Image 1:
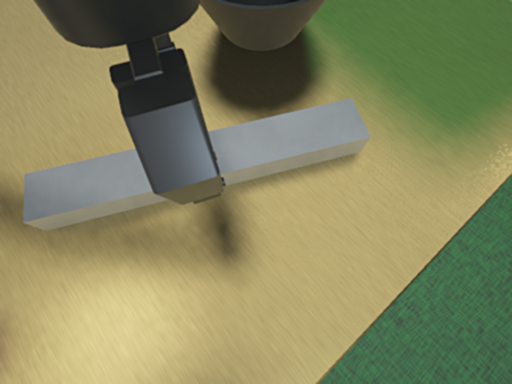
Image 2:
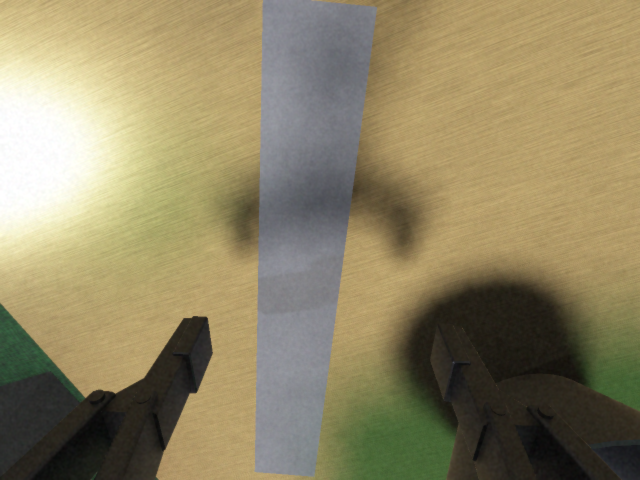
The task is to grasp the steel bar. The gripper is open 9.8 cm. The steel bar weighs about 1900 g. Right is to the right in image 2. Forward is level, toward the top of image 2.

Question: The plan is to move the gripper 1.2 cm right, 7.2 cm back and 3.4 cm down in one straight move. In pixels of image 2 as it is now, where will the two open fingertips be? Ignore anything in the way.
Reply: [261, 390] and [422, 395]

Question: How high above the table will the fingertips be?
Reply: 1.3 cm

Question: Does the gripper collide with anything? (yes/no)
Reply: yes

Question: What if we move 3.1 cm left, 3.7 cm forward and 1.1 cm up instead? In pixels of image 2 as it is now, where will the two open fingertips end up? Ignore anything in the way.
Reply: [107, 275] and [371, 283]

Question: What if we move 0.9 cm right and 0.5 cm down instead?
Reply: [233, 328] and [450, 335]
